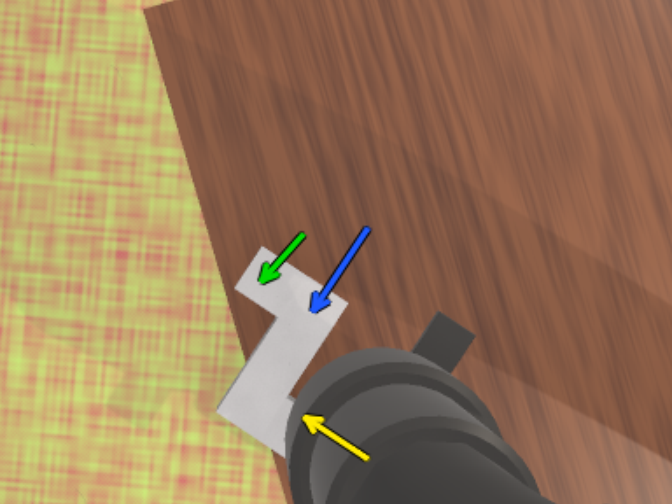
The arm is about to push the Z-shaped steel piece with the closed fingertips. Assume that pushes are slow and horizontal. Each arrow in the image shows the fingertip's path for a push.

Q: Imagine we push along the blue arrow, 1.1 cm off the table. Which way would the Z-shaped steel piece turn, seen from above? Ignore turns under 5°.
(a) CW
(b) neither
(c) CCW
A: b
